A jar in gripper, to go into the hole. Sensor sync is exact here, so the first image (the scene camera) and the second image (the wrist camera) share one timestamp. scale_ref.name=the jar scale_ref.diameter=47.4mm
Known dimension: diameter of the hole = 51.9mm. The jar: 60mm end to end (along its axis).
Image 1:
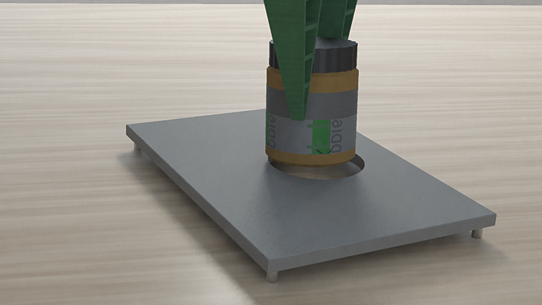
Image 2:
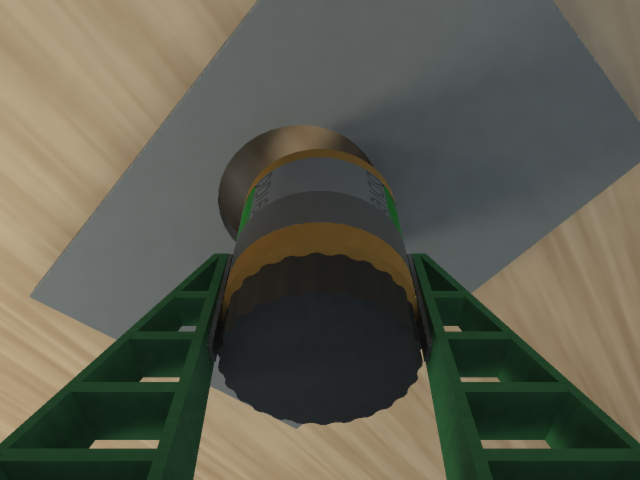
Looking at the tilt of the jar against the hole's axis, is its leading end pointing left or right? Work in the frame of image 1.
Right

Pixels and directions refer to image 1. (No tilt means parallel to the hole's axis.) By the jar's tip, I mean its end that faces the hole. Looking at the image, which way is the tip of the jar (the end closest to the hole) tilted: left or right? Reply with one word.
right

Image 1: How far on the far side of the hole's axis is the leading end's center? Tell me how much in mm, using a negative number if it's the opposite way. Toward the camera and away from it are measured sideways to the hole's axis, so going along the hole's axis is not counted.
-5

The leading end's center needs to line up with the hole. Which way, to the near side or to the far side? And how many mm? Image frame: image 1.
Far side, 5 mm

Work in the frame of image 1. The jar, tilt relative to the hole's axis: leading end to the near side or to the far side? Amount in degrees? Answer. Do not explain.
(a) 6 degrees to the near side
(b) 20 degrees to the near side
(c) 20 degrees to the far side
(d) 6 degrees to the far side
a

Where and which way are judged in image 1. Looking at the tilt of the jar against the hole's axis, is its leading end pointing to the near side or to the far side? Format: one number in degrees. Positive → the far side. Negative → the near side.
-6
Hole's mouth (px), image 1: (316, 160)
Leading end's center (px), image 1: (310, 156)
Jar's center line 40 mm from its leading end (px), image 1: (312, 81)
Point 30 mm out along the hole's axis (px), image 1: (320, 107)
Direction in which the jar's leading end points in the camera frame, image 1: [-0.02, 0.97, 0.26]
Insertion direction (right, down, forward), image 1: [-0.05, 0.93, 0.36]
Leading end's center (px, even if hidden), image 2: (319, 213)
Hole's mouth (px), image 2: (300, 202)
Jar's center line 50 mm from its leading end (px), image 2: (319, 331)
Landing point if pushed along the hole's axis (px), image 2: (318, 207)
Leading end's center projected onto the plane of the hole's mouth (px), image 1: (309, 163)
